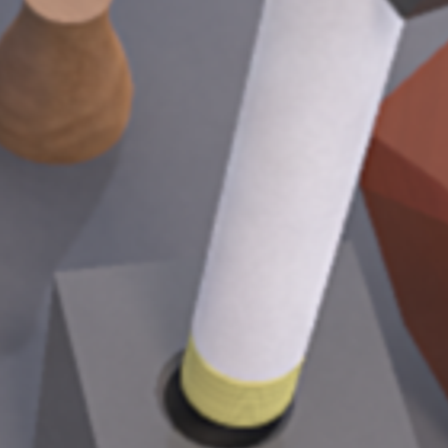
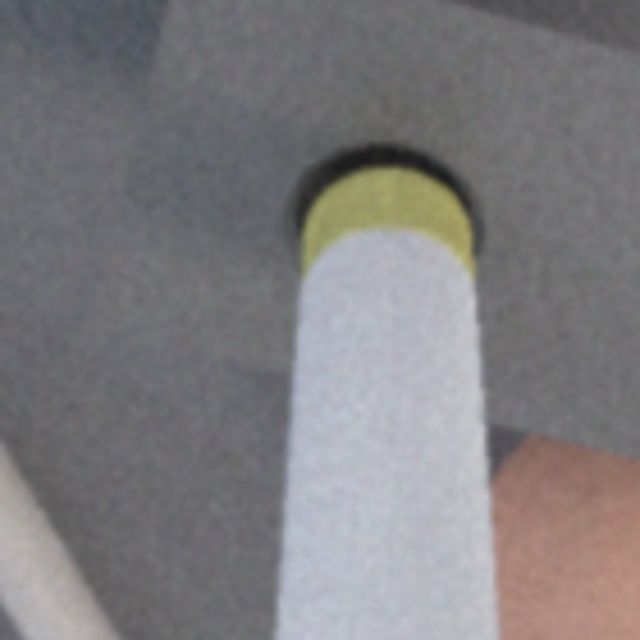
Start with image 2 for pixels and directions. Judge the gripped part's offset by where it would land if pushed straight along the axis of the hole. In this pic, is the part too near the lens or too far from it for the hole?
Too near
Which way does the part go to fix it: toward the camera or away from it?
Away from the camera, 1 mm.
